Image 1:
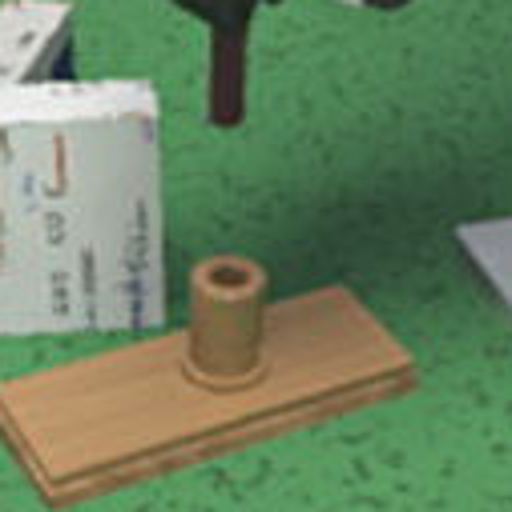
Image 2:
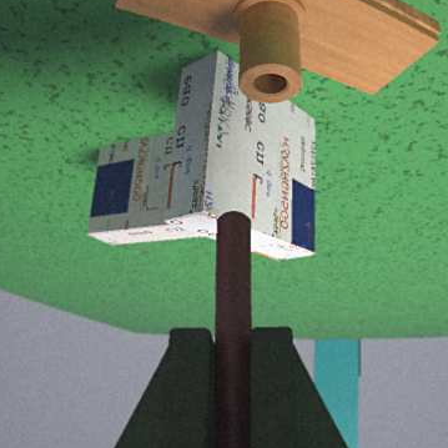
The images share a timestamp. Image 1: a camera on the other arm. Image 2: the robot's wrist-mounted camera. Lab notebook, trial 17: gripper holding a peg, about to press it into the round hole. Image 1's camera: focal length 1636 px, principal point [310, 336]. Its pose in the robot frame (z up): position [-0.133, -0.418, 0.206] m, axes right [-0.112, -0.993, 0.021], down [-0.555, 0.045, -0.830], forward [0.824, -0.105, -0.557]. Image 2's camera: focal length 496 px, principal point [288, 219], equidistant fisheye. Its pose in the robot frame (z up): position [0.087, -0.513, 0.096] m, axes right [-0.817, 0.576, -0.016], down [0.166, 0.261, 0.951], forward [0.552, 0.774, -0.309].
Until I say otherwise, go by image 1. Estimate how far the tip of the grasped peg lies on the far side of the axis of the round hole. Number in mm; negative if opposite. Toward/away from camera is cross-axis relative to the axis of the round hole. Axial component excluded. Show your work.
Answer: Image 1: leading end at [225, 122], round hole at [228, 275]
Image 2: leading end at [233, 215], round hole at [270, 85]
Let g be the gap along the axis, d the offset away from image 1's camera, and s the offset to the right in image 1
s ≈ -1.8 mm
In image 1 it looks 29.9 mm out along the axis: 0.81 g + 0.59 d = 29.9
In image 2 it looks -8.3 mm across the axis (right is positive): -0.86 d - 0.52 s = -8.3
Solving: g = 29.1 mm, d = 10.7 mm
=> 10.7
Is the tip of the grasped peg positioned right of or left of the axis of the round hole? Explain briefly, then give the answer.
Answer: Leading end at [225, 122], round hole at [228, 275]
Gap along the axis ≈ 29.2 mm
Pushed straight in, it lands at [221, 244]
Its miss has a component of 9.0 px left
Scale that way ≈ 4.93 px/mm
Offset = 9.0 / 4.93 = 1.8 mm
=> Left
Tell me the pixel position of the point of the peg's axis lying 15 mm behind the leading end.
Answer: [228, 54]
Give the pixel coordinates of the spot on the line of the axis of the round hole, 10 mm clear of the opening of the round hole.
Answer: [230, 235]
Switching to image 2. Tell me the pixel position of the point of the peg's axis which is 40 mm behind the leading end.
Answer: [234, 406]
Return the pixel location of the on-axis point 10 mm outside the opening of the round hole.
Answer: [270, 121]
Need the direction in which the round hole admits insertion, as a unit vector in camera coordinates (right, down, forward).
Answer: [-0.03, -0.92, 0.38]
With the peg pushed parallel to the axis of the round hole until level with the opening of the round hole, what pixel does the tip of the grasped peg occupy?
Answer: [236, 104]
